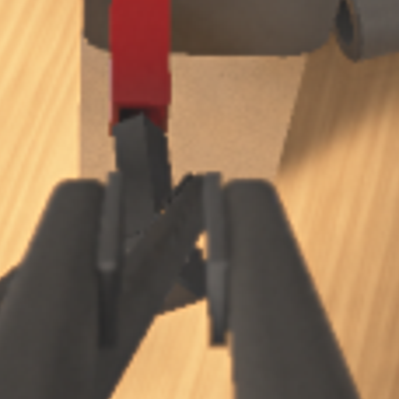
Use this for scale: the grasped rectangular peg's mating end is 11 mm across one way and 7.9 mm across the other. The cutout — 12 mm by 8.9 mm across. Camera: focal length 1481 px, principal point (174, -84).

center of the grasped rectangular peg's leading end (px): (139, 129)
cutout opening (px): (139, 120)
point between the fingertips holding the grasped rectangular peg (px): (162, 193)
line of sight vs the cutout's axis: 61.7 degrees
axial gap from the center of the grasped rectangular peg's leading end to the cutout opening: 2 mm
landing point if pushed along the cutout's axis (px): (139, 122)
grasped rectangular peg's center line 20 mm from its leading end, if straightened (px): (139, 212)
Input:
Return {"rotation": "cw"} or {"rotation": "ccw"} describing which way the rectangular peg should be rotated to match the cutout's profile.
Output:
{"rotation": "cw"}
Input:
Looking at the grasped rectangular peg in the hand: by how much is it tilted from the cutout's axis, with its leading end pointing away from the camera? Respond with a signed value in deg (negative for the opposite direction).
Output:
+2.3
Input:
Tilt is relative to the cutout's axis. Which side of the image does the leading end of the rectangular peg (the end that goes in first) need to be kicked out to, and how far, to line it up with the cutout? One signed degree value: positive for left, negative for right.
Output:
-5.8°
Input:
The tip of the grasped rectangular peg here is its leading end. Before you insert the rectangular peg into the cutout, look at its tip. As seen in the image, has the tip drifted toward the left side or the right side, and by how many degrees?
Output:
The left side, 5.8 degrees
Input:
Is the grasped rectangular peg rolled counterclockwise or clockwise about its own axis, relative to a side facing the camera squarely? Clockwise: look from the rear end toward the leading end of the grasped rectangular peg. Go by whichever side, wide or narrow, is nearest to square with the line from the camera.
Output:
counterclockwise
